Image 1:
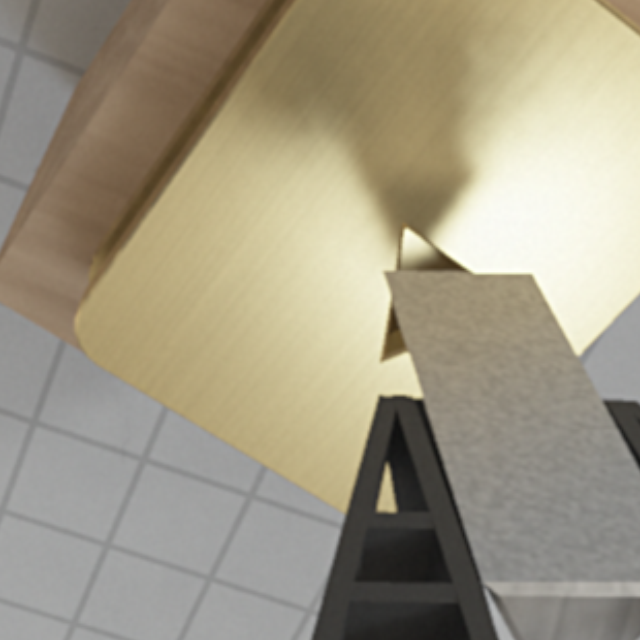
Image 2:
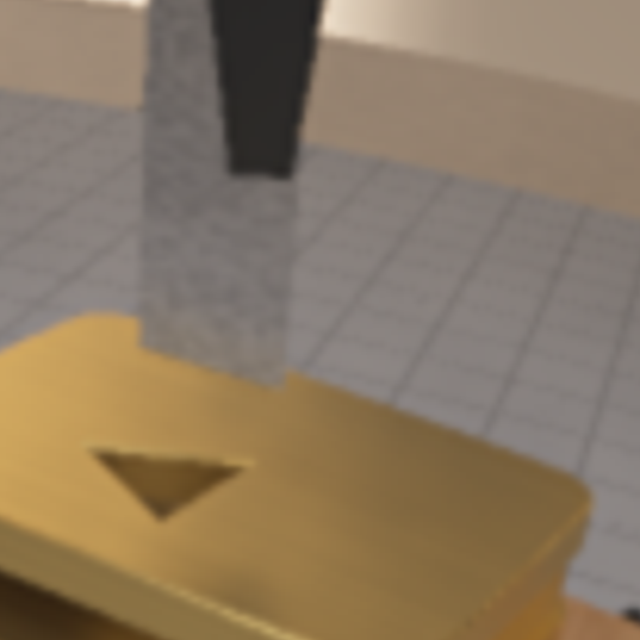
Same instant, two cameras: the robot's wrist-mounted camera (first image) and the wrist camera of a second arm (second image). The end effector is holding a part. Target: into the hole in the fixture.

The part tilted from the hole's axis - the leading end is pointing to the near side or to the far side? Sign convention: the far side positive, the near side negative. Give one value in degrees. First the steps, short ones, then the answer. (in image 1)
If it were straight, the part would be seen about 27° from end-on
It's seen about 32° from end-on
Its tail end leans 32 - 27 = 5° to the far side, so its leading end points to the near side
So: -5

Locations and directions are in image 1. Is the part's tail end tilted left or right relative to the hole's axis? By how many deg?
3° right

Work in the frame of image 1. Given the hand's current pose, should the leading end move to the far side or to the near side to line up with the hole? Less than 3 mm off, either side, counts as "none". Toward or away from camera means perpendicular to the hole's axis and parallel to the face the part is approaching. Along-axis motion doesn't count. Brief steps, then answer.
Image 1: leading end at (450, 307), hole at (435, 299)
Image 2: leading end at (231, 356), hole at (165, 473)
Let g be the gap along the axis, d the offset away from image 1's camera, and s the offset to the right in image 1
s ≈ 1.6 mm
In image 1 it looks 1.5 mm out along the axis: 0.45 g + 0.89 d - 0.01 s = 1.5
In image 2 it looks 14.5 mm out along the axis: 0.9 g - 0.18 d - 0.4 s = 14.5
Solving: g = 15.6 mm, d = -6.2 mm
So: far side

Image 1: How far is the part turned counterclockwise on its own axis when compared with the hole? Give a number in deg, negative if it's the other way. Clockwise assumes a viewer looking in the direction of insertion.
32
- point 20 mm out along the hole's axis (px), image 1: (454, 367)
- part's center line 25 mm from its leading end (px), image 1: (494, 418)
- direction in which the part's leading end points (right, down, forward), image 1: [-0.03, -0.56, 0.83]
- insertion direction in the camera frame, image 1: [0.04, -0.51, 0.86]
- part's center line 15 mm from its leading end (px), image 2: (238, 238)
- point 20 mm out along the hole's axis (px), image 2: (181, 318)
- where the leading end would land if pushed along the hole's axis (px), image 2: (217, 475)
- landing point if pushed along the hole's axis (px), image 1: (435, 257)

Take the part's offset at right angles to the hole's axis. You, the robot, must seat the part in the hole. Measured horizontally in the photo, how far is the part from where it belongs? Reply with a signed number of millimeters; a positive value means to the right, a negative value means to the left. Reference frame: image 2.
+6.2 mm

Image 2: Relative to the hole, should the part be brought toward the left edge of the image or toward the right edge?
It should be brought toward the left edge.

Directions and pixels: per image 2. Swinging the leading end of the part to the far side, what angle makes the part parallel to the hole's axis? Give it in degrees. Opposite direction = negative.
-4

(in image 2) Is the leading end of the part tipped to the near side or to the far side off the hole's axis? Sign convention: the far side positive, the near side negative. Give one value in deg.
4
